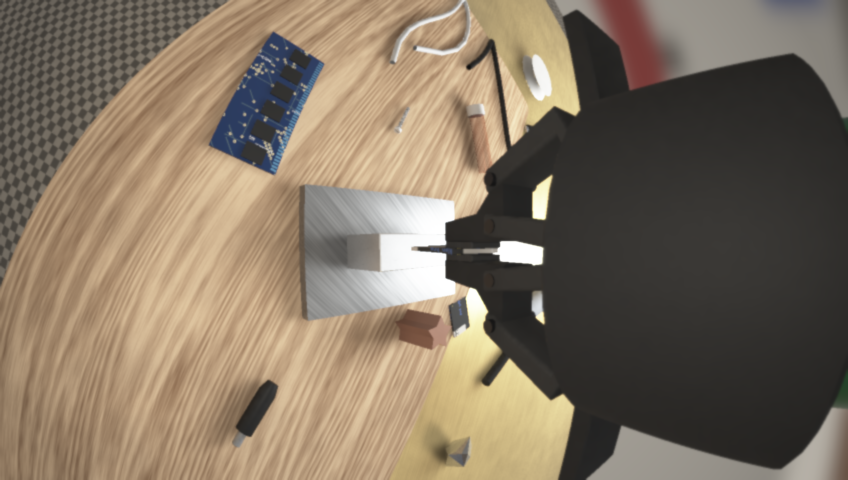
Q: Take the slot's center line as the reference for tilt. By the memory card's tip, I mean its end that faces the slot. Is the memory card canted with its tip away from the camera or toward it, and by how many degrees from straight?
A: Tip away from the camera, 16°
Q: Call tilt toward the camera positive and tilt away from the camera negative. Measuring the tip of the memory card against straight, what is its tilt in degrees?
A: -16°
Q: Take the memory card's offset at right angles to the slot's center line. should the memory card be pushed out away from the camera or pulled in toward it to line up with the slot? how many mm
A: pushed out away from the camera, 42.5 mm
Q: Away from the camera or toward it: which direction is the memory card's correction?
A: Away from the camera.
